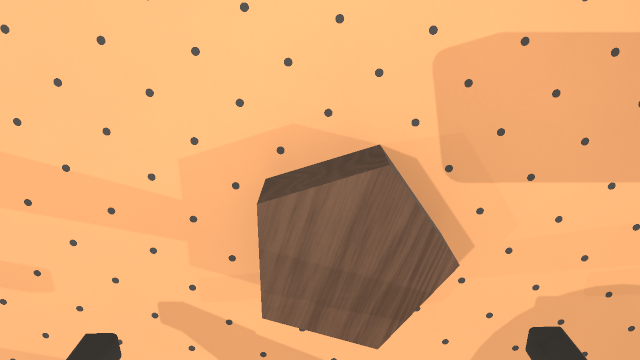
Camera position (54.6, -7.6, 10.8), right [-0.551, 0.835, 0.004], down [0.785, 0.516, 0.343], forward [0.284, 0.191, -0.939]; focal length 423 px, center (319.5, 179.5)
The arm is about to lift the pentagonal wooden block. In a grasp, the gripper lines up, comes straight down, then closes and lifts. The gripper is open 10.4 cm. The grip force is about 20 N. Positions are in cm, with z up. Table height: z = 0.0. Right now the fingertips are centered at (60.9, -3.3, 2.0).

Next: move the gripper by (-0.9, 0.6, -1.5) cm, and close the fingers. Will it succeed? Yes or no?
Yes

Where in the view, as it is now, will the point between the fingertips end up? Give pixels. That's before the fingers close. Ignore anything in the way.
(358, 293)
